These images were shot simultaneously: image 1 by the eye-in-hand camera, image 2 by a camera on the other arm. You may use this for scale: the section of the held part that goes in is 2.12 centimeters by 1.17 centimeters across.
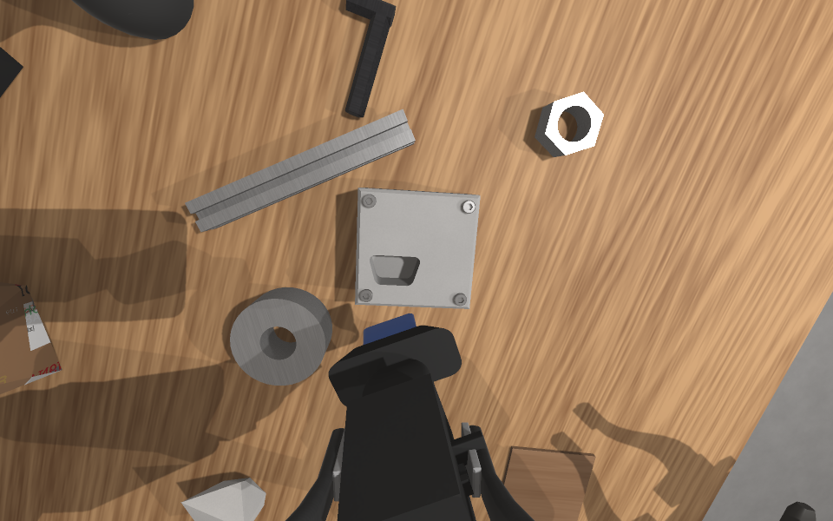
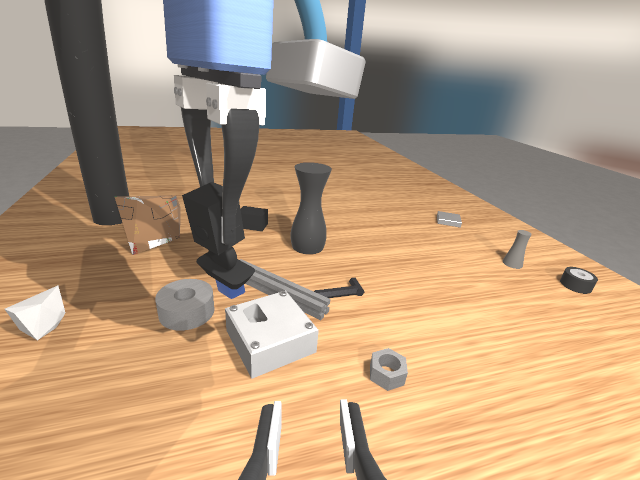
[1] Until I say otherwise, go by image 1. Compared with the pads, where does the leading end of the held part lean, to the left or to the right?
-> Left
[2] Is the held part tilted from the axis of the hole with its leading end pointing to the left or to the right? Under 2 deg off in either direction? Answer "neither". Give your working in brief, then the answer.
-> Leading end at [392, 331]
50 mm back along its center line: [402, 427]
If it were straight, that would be at [390, 406]
The difference has a component of 13.5 px to the right
At about 3.69 px/mm, that's 13.5 / 3.69 = 3.7 mm
Its back end leans asin(3.7 / 50) = 4° that way, so its leading end points to the left
Final answer: Left
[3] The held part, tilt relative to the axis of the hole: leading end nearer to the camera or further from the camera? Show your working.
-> Leading end at [392, 331]
50 mm back along its center line: [402, 427]
If it were straight, that would be at [390, 406]
The difference has a component of 22.6 px further from the camera
At about 3.27 px/mm, that's 22.6 / 3.27 = 6.9 mm
Its back end leans asin(6.9 / 50) = 8° that way, so its leading end points nearer to the camera
Final answer: Nearer
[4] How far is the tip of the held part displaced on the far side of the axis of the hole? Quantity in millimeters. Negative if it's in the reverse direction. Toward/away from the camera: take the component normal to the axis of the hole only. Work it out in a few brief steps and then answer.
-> Image 1: leading end at [392, 331], hole at [394, 270]
Image 2: leading end at [230, 290], hole at [254, 313]
Let g be the gap along the axis, d the offset away from image 1's camera, and s the offset to the right in image 1
s ≈ -0.3 mm
In image 1 it looks 24.7 mm out along the axis: 0.24 g + 0.97 d = 24.7
In image 2 it looks 17.6 mm out along the axis: 0.77 g - 0.25 d - 0.59 s = 17.6
Solving: g = 28.6 mm, d = 18.4 mm
Final answer: 18.4
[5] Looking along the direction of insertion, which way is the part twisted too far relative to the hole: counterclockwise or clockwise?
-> counterclockwise
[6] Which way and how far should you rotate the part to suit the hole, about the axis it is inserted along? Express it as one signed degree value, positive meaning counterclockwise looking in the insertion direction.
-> -22°
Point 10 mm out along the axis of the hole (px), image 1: [394, 276]
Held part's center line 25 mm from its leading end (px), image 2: [224, 264]
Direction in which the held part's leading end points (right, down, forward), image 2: [0.00, 0.81, 0.59]
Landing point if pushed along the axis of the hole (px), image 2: [232, 320]
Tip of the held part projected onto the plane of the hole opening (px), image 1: [392, 307]
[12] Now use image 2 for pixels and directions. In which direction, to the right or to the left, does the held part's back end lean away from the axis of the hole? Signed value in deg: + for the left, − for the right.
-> 6
